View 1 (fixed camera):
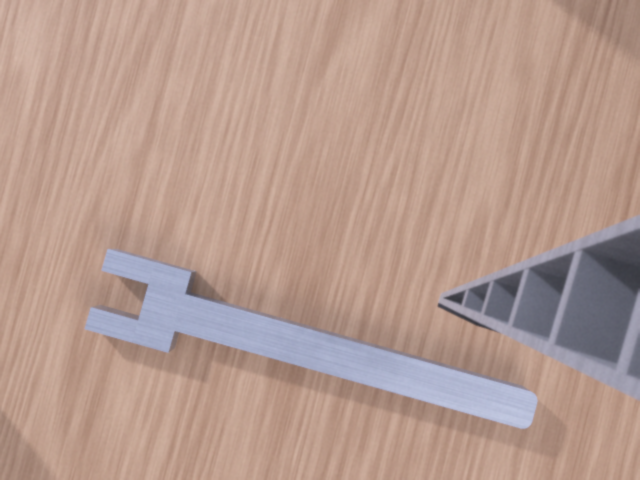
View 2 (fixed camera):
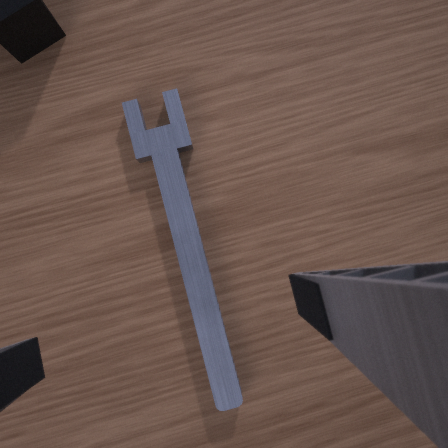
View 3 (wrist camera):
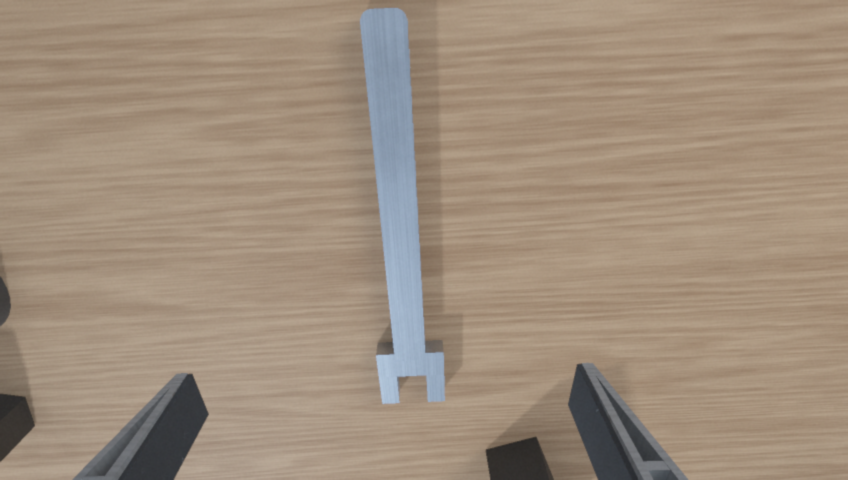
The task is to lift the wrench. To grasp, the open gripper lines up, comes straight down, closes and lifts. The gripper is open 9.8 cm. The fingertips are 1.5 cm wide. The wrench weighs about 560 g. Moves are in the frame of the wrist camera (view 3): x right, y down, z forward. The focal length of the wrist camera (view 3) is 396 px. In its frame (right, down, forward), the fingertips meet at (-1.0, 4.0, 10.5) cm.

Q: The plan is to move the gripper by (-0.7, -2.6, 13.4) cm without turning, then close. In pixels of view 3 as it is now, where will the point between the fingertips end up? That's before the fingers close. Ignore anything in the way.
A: (396, 262)

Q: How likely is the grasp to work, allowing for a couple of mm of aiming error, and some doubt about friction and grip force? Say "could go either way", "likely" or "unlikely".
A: likely
